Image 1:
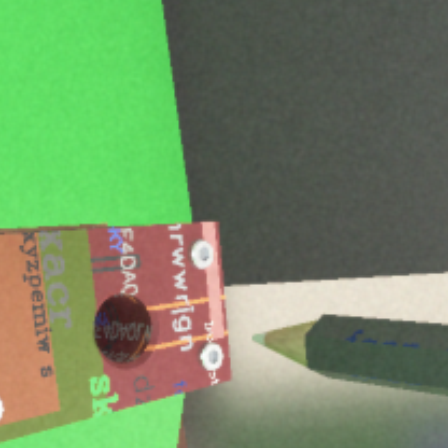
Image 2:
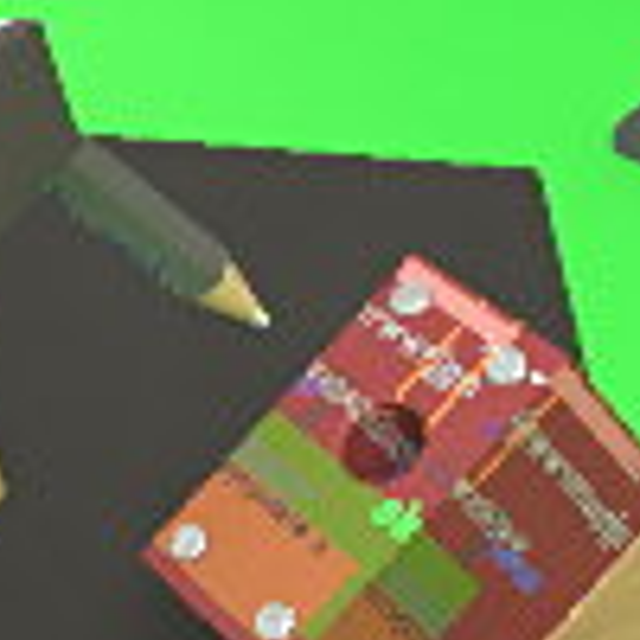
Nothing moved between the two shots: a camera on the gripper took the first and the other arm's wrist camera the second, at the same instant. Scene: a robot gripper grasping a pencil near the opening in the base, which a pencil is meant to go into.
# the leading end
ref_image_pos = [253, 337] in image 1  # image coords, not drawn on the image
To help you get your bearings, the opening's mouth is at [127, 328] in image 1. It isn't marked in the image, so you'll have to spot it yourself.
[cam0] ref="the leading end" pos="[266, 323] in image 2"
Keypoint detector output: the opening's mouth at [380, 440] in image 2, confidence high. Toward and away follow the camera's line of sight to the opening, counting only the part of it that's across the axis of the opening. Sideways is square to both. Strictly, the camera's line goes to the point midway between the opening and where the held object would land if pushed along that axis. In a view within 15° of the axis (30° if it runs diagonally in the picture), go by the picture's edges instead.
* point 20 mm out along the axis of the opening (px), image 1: [212, 334]
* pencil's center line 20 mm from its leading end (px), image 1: [357, 349]
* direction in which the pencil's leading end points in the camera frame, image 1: [-0.76, -0.10, 0.65]
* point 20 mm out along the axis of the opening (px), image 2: [302, 359]
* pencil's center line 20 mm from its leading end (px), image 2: [171, 247]
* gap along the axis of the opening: 28.7 mm
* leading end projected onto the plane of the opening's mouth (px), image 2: [379, 441]
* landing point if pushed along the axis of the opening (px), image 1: [126, 329]
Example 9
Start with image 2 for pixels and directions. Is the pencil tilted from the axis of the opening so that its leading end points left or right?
right
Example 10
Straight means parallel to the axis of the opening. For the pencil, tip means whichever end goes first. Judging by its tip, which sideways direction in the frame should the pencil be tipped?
Left
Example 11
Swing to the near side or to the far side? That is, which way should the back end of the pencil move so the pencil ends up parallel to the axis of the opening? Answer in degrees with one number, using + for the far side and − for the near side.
+1
